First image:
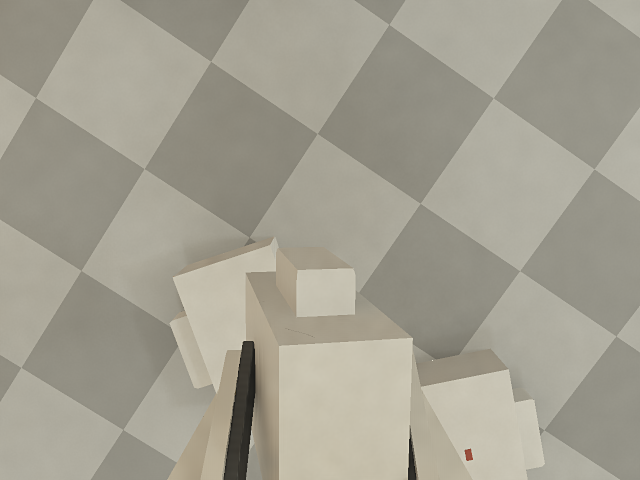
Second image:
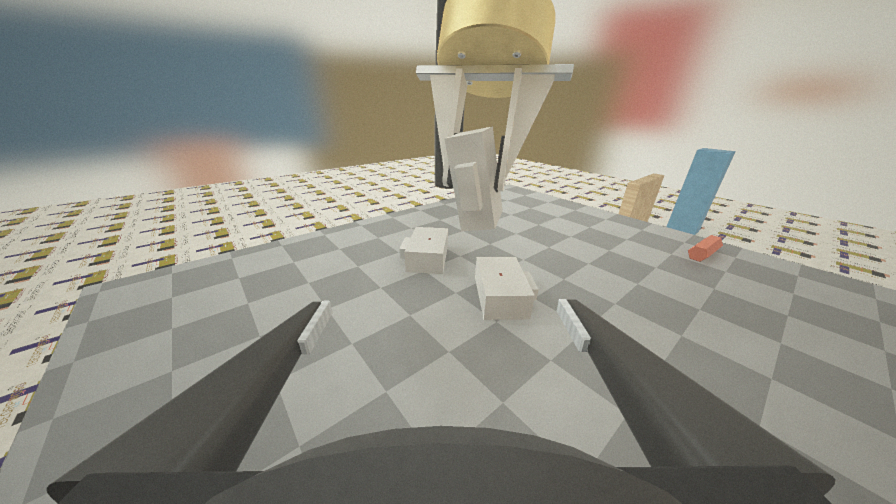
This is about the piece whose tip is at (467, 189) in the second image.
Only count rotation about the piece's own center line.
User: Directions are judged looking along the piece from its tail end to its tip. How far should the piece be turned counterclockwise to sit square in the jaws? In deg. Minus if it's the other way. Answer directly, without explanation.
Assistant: +12.3
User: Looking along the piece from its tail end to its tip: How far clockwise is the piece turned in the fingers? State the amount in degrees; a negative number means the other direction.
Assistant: +12.3
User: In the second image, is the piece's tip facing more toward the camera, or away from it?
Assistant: Toward
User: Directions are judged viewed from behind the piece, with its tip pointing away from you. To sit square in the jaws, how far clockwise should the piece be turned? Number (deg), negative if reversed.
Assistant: -12.3
